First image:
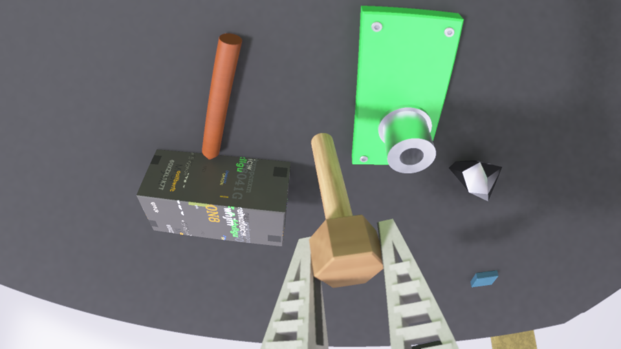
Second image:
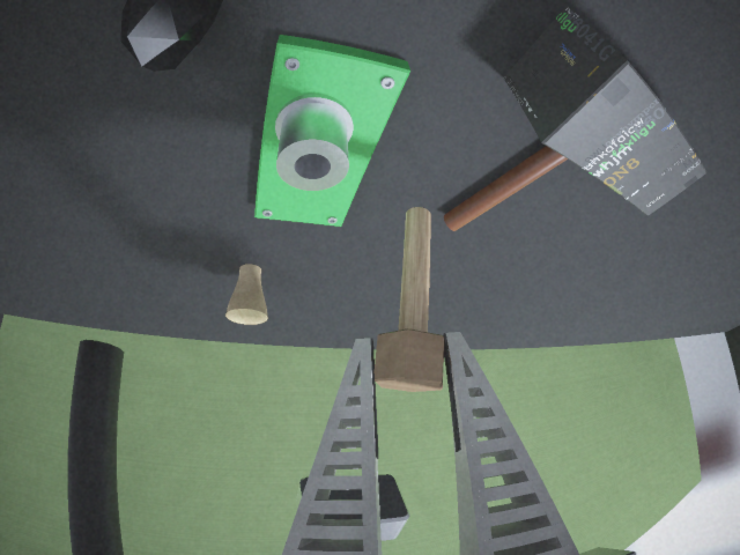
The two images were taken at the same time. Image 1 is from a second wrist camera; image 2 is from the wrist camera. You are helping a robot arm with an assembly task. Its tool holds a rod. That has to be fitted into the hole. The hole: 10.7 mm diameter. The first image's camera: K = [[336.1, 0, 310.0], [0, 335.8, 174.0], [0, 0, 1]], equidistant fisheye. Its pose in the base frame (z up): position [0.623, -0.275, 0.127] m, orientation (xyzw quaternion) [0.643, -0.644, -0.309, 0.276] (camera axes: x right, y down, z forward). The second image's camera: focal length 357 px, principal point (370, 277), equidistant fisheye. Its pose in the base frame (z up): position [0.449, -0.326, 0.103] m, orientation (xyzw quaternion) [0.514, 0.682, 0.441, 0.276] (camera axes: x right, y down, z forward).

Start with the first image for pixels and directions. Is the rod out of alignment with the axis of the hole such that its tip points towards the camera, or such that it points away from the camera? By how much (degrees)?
Away, 2.1 deg

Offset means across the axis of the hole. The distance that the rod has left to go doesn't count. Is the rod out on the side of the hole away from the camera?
No
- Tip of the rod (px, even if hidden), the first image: (321, 140)
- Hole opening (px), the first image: (411, 156)
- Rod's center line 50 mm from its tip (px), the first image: (346, 249)
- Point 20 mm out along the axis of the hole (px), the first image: (419, 193)
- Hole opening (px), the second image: (312, 166)
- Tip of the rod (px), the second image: (418, 213)
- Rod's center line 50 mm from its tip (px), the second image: (411, 359)
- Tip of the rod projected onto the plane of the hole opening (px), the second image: (417, 207)
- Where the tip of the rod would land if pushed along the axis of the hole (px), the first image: (321, 136)
